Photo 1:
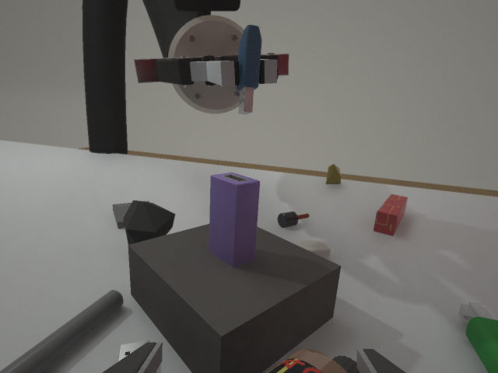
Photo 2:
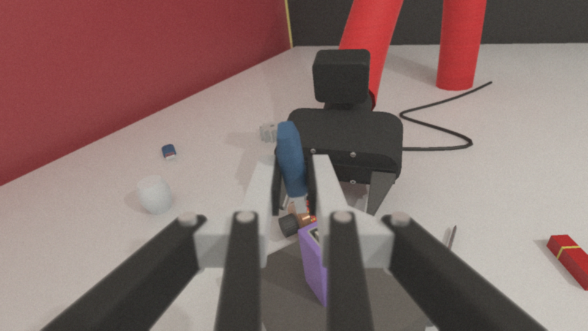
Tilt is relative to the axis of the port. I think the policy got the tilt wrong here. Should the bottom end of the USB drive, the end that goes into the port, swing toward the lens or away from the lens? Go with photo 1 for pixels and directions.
away
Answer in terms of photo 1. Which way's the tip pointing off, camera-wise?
Toward the camera.
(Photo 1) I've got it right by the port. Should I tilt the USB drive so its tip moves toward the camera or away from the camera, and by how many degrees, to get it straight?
Tip away from the camera, 6.8°
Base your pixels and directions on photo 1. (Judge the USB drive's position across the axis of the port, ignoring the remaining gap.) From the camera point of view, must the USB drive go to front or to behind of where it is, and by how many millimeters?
To front, 10.9 mm
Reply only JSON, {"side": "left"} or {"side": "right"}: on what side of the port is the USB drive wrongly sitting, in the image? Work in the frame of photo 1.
{"side": "right"}
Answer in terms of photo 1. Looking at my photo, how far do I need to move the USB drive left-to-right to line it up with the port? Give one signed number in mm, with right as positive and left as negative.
-3.6 mm
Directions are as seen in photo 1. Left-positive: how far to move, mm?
3.6 mm
